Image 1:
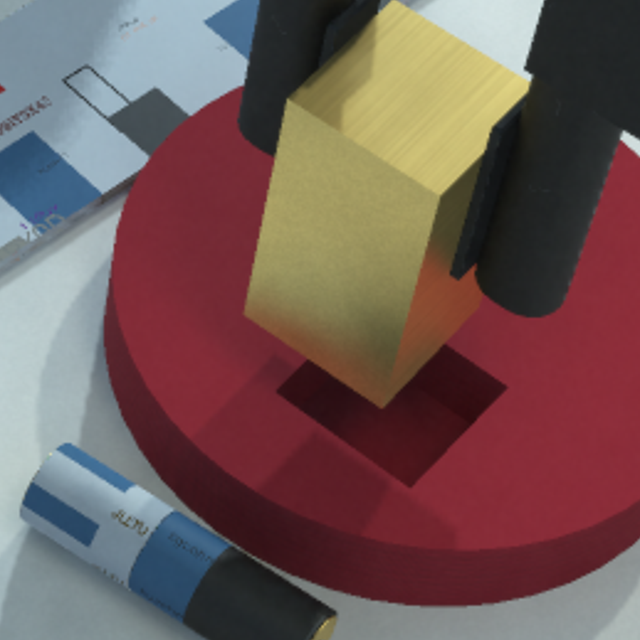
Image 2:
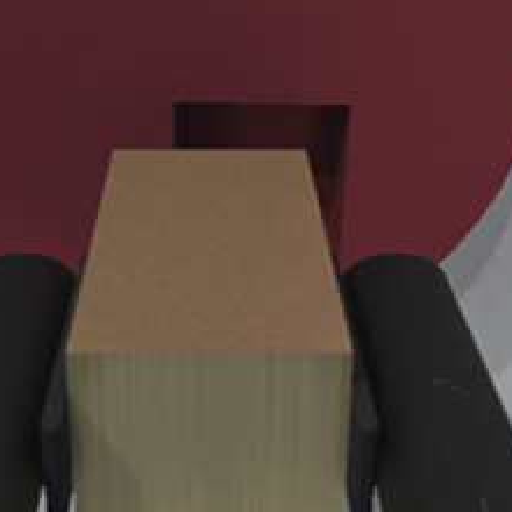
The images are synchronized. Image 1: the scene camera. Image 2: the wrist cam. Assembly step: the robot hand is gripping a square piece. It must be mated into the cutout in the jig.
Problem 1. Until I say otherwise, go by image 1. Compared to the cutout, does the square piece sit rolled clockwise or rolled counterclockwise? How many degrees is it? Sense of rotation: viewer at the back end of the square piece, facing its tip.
counterclockwise, 1.1°
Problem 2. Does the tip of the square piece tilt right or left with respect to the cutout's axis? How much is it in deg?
0.0°
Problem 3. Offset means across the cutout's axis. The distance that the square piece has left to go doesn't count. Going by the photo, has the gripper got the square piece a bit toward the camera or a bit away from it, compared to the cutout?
A bit away from the camera, 1.8 mm.
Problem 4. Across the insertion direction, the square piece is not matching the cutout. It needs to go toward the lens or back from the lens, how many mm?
Toward the lens, 1.8 mm.
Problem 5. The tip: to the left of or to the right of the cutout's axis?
left
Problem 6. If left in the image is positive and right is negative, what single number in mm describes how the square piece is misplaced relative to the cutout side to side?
+7.6 mm
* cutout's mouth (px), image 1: (391, 389)
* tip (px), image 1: (361, 310)
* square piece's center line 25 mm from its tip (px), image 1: (386, 211)
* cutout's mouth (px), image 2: (259, 185)
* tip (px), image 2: (209, 236)
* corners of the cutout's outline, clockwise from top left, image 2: (173, 101), (351, 105), (339, 263), (172, 260)
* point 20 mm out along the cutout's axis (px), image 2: (265, 242)
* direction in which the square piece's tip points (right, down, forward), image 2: [0.00, -0.37, 0.93]
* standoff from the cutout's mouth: 0.0153 m
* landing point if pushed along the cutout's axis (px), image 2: (209, 193)
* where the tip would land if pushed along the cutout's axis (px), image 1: (347, 367)
